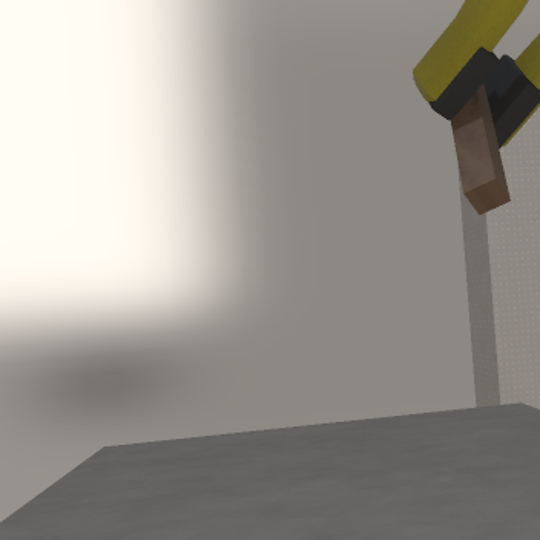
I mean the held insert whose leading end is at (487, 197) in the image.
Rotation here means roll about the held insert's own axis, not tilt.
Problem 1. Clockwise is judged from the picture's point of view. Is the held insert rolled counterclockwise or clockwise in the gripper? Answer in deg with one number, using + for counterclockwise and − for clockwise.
-18.6
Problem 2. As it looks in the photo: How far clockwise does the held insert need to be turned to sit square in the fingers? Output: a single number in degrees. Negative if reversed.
-18.6
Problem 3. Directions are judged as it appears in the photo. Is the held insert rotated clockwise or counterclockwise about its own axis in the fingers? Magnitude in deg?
18.6 deg clockwise
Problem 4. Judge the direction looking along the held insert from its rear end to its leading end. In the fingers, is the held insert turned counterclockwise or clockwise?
Counterclockwise
